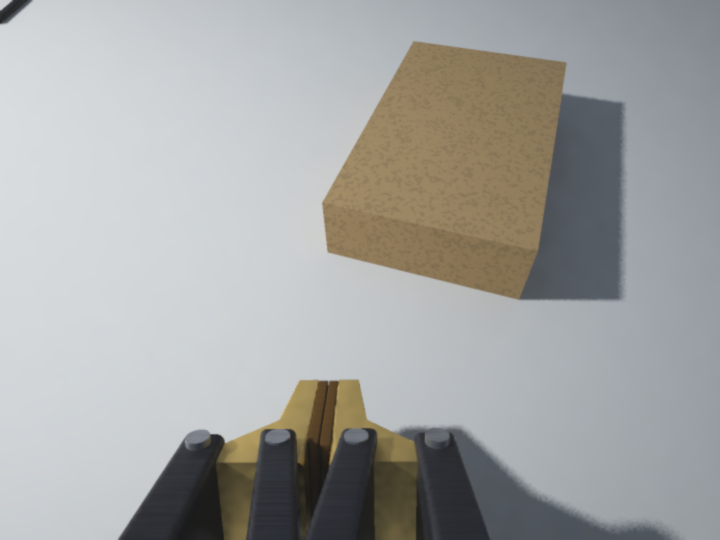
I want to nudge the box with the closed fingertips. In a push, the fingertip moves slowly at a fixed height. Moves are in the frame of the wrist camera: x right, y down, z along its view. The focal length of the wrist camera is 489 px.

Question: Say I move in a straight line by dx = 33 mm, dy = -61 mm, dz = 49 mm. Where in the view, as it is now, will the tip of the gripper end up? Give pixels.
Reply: (433, 197)

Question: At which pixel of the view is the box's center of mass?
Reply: (457, 149)

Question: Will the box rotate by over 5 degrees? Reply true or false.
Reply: false

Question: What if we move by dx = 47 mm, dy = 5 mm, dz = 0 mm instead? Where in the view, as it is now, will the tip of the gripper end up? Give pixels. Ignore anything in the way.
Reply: (517, 436)

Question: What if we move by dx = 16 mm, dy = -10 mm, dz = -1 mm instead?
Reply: (396, 376)
